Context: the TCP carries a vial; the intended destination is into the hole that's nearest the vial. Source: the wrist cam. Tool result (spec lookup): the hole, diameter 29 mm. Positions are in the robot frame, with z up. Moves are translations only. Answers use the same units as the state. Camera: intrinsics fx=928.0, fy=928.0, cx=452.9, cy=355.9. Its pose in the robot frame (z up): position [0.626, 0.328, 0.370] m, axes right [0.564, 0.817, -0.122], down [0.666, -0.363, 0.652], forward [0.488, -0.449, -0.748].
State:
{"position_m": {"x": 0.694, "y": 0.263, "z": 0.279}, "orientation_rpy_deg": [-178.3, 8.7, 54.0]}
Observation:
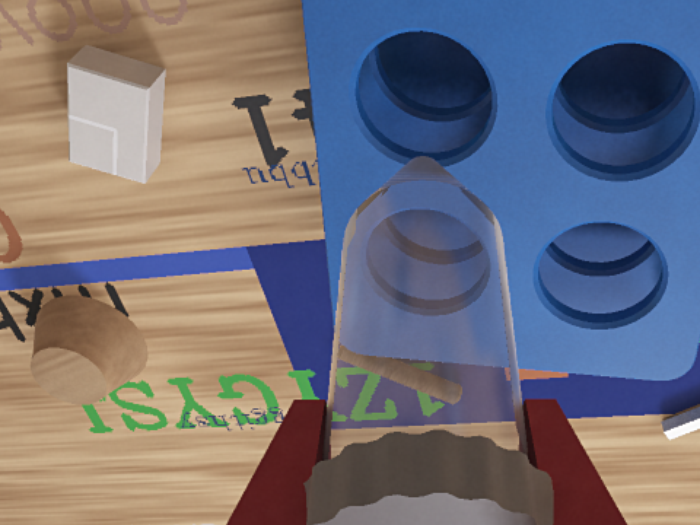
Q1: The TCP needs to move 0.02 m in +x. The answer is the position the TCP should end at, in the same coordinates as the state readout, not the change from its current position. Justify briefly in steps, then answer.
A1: Now at {"x": 0.694, "y": 0.263, "z": 0.279}
Move by {"x": 0.020, "y": 0.000, "z": 0.000}
x: 0.694 + 0.020 = 0.714
y: 0.263 + 0.000 = 0.263
z: 0.279 + 0.000 = 0.279
Answer: {"x": 0.714, "y": 0.263, "z": 0.279}
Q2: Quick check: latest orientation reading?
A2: [-178.3, 8.7, 54.0]
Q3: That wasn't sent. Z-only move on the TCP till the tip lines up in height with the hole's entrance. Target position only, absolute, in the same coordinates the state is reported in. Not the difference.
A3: {"x": 0.694, "y": 0.263, "z": 0.253}
